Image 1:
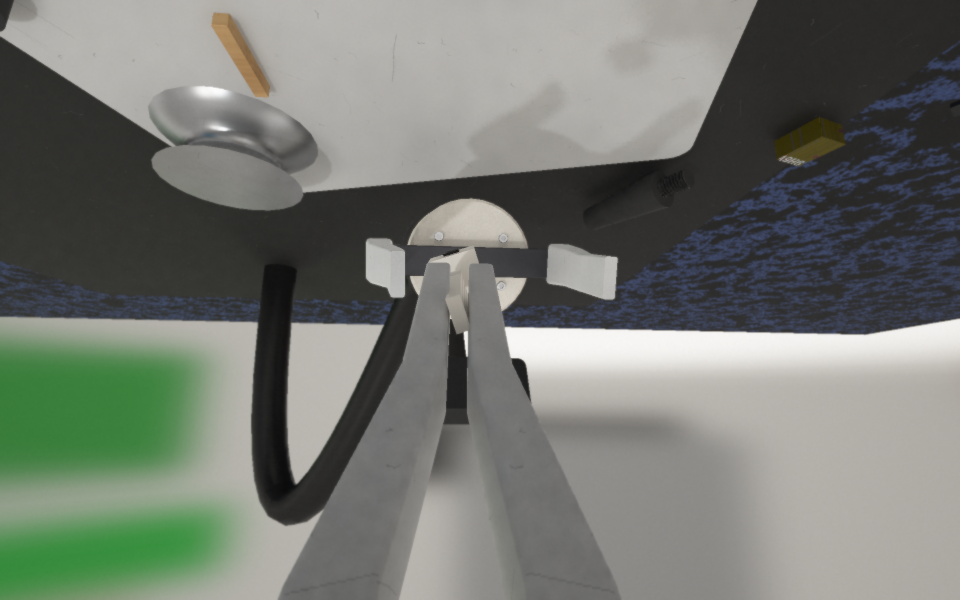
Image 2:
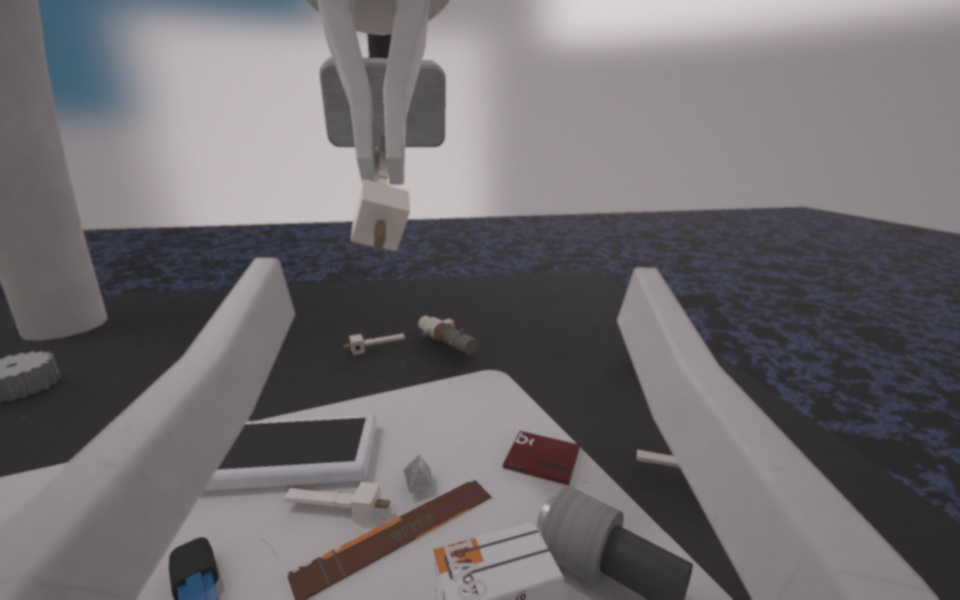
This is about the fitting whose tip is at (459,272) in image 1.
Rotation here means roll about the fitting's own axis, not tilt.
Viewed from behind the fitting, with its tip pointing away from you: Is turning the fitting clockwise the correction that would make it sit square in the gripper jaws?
yes

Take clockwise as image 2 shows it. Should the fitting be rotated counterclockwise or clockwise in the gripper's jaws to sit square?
counterclockwise

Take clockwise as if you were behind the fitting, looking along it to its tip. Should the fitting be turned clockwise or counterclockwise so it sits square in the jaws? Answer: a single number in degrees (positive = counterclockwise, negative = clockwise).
-19
